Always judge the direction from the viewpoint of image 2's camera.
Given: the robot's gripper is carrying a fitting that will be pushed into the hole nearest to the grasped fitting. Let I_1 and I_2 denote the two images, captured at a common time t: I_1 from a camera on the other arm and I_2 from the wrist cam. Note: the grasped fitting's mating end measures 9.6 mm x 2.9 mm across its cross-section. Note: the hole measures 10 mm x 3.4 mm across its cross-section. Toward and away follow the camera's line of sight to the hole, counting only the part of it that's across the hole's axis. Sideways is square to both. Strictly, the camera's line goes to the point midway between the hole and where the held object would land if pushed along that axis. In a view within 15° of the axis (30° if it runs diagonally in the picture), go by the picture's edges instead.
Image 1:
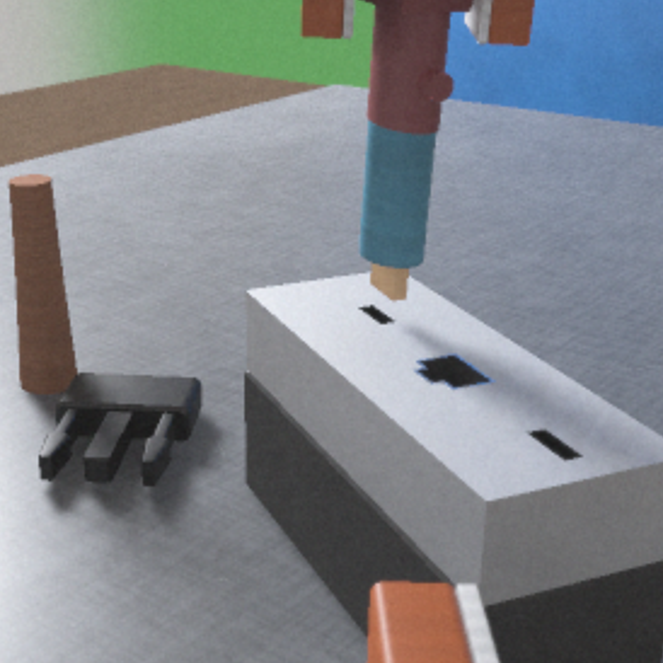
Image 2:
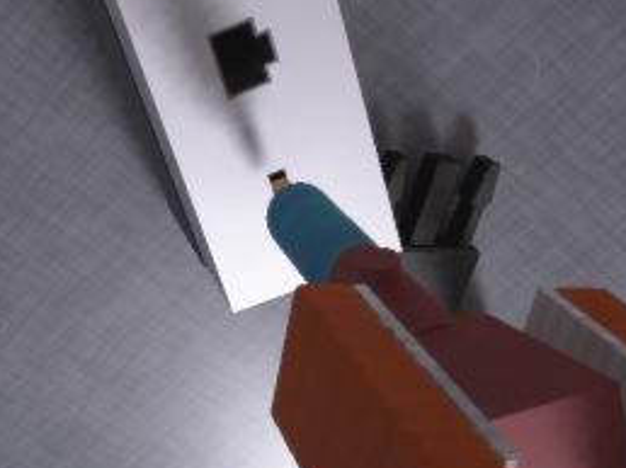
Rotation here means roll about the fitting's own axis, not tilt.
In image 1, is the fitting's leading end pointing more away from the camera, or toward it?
away

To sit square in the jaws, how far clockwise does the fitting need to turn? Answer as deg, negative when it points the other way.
24.6
